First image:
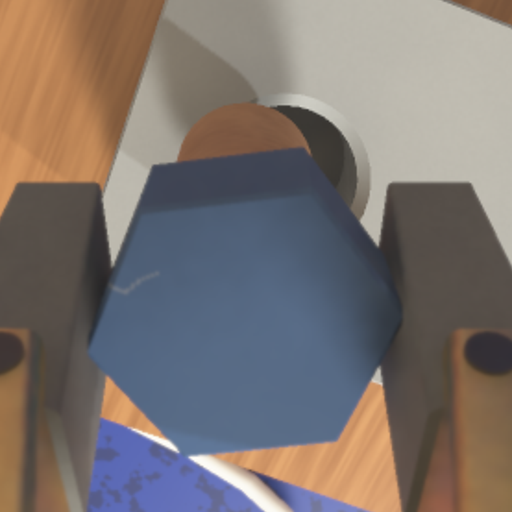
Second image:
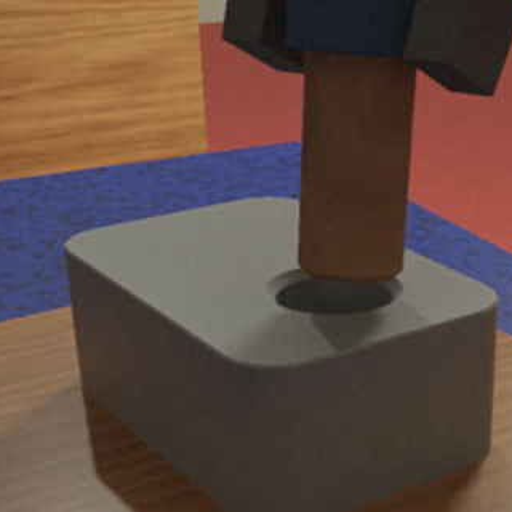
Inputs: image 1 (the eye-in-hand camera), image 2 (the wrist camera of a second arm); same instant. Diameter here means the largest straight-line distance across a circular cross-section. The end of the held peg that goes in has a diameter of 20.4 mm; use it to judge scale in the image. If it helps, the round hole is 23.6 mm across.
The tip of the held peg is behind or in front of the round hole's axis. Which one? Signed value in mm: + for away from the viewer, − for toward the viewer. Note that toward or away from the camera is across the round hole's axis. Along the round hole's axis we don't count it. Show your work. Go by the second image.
Tip at [350, 273], round hole at [334, 288]
Gap along the axis ≈ 5.4 mm
Pushed straight in, it lands at [350, 299]
Its miss has a component of 11.3 px toward the viewer
Scale that way ≈ 1.87 px/mm
Offset = 11.3 / 1.87 = 6.0 mm
=> -6.0
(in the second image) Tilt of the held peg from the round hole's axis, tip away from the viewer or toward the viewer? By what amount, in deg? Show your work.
Tip at [350, 273]
30 mm back along its center line: [358, 112]
If it were straight, that would be at [348, 115]
The difference has a component of 5.0 px away from the viewer
At about 1.31 px/mm, that's 5.0 / 1.31 = 3.8 mm
Its tail end leans asin(3.8 / 30) = 7° that way, so its tip points toward the viewer
=> Toward, 7 deg
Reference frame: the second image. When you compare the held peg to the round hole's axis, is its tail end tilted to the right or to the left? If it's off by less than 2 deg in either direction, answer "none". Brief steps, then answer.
Tip at [350, 273]
30 mm back along its center line: [358, 112]
If it were straight, that would be at [348, 115]
The difference has a component of 10.4 px to the right
At about 5.49 px/mm, that's 10.4 / 5.49 = 1.9 mm
Its tail end leans asin(1.9 / 30) = 4° that way, so its tip points to the left
=> Right
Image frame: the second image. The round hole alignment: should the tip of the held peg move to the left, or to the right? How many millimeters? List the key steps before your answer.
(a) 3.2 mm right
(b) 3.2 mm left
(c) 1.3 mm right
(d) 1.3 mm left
Tip at [350, 273], round hole at [334, 288]
Gap along the axis ≈ 5.4 mm
Pushed straight in, it lands at [350, 299]
Its miss has a component of 16.2 px to the right
Scale that way ≈ 5.08 px/mm
Offset = 16.2 / 5.08 = 3.2 mm
=> b
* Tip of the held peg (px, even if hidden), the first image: [244, 167]
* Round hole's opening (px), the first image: [283, 182]
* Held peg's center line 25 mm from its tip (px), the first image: [244, 224]
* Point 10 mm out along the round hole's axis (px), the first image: [285, 193]
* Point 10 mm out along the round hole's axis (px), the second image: [333, 239]
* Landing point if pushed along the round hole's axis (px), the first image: [245, 162]
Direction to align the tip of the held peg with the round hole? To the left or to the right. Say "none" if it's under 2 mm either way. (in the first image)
Right
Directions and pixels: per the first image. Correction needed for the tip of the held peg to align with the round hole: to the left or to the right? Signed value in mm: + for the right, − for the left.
6.1
